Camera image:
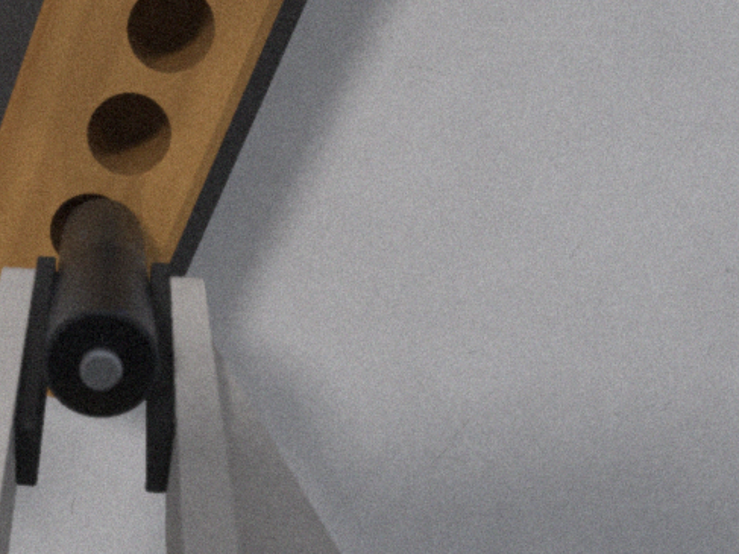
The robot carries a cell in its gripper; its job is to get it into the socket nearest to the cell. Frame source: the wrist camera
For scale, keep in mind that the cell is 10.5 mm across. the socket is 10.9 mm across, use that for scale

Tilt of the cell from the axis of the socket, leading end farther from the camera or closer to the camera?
farther
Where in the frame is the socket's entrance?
(90, 232)
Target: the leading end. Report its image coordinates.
(102, 236)
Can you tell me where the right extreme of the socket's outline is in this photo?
(131, 234)
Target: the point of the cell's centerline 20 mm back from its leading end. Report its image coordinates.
(102, 283)
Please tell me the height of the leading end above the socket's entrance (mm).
1.7
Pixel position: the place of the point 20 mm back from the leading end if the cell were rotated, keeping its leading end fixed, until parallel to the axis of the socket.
(100, 295)
